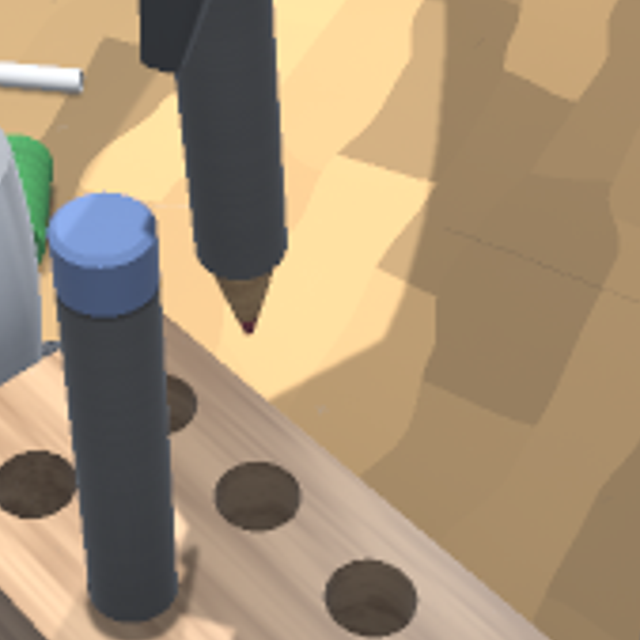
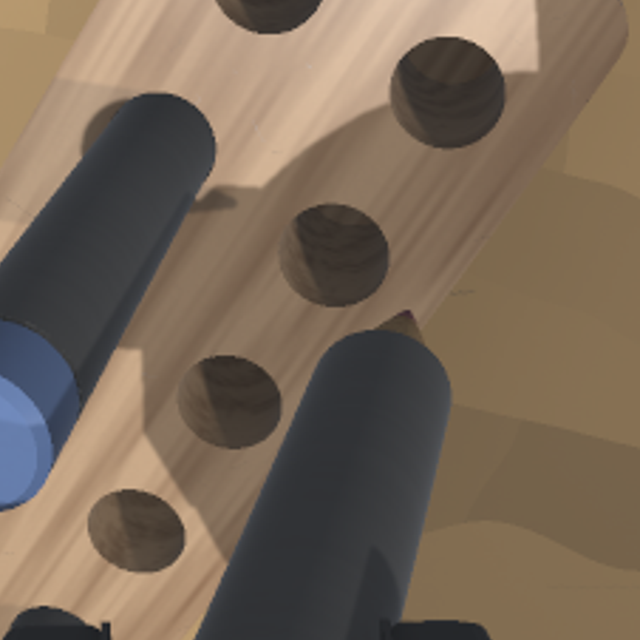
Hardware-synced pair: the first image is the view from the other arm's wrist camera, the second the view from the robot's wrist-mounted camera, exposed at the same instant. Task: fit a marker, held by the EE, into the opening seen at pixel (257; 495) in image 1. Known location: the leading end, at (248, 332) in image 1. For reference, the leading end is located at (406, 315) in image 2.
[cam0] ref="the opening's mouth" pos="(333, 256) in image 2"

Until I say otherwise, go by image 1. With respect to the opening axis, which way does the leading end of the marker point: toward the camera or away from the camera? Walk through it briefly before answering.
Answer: Leading end at (248, 332)
50 mm back along its center line: (228, 99)
If it were straight, that would be at (247, 84)
The difference has a component of 13.3 px toward the camera
At about 4.49 px/mm, that's 13.3 / 4.49 = 3.0 mm
Its rear end leans asin(3.0 / 50) = 3° that way, so its leading end points away from the camera
Answer: away
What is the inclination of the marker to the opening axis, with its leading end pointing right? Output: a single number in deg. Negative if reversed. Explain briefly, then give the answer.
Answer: Leading end at (248, 332)
50 mm back along its center line: (228, 99)
If it were straight, that would be at (247, 84)
The difference has a component of 18.8 px left
At about 7.22 px/mm, that's 18.8 / 7.22 = 2.6 mm
Its rear end leans asin(2.6 / 50) = 3° that way, so its leading end points right
Answer: 3
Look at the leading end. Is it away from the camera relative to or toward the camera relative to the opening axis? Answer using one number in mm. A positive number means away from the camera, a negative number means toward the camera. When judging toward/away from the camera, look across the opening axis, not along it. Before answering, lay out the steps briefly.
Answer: Image 1: leading end at (248, 332), opening at (257, 495)
Image 2: leading end at (406, 315), opening at (333, 256)
Let g be the gap along the axis, d the offset away from image 1's camera, and s the offset to the right in image 1
s ≈ -1.3 mm
In image 1 it looks 25.6 mm out along the axis: 0.62 g + 0.79 d = 25.6
In image 2 it looks 4.3 mm out along the axis: 0.4 g - 0.45 d + 0.8 s = 4.3
Solving: g = 26.5 mm, d = 11.6 mm
Answer: 11.6
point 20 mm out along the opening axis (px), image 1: (257, 416)
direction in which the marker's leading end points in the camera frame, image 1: [0.09, 0.70, 0.71]
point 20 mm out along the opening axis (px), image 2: (316, 322)
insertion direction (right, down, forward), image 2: [0.13, -0.27, 0.95]
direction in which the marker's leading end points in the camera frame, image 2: [0.20, -0.23, 0.95]
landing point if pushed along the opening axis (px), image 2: (418, 227)
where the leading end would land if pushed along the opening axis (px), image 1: (249, 441)
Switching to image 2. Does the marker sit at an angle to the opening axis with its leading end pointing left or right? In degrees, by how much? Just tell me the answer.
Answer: 4° right
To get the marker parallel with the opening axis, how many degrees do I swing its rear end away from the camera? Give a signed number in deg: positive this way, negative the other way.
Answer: 1
